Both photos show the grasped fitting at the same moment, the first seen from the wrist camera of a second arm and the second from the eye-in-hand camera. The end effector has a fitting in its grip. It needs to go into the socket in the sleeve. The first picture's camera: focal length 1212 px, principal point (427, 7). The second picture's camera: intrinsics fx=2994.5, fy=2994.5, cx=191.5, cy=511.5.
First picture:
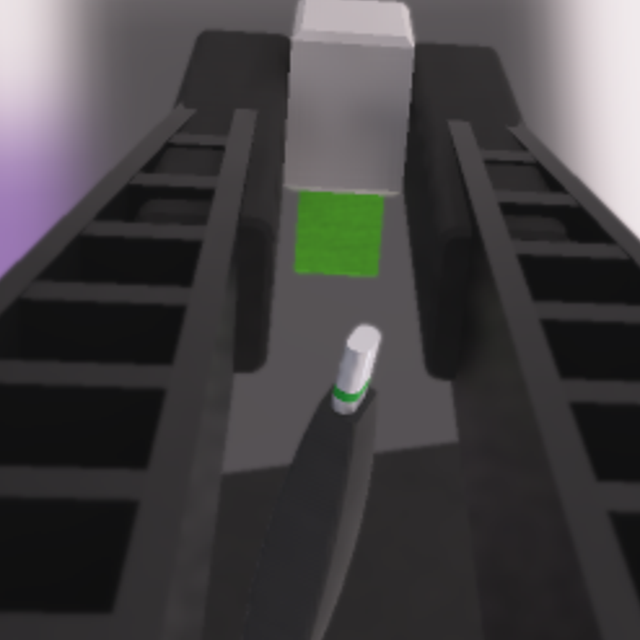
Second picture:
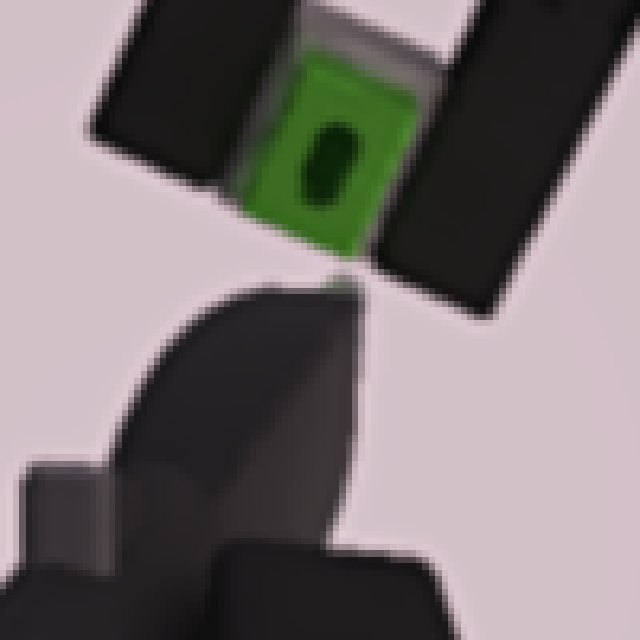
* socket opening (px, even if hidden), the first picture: (336, 251)
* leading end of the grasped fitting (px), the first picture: (363, 338)
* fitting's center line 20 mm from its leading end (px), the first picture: (324, 489)
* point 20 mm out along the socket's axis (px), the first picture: (323, 430)
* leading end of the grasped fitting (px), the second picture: (343, 316)
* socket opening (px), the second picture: (328, 165)
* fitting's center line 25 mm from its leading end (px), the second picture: (262, 427)
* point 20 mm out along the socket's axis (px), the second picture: (326, 224)
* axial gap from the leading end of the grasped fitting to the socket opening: 13 mm
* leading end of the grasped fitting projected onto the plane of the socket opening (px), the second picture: (342, 272)
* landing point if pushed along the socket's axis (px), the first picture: (372, 227)
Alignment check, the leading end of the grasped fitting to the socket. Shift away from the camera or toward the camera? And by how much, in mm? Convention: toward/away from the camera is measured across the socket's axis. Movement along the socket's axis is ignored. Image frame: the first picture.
6 mm toward
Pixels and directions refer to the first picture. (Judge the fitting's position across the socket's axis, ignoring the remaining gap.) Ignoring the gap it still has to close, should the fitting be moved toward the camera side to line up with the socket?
Yes
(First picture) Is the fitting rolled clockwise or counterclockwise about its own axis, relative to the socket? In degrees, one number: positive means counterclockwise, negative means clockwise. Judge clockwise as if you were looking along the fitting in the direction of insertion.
+21
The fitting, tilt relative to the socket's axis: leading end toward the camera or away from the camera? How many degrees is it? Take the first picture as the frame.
4° toward
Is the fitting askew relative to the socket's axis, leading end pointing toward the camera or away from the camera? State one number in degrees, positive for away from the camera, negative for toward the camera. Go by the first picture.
-4
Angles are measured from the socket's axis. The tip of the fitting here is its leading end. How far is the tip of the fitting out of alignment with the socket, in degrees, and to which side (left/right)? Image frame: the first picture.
8 degrees, right
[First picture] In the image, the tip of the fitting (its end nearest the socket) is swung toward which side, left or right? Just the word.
right
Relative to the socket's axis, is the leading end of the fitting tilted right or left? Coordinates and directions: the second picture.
right
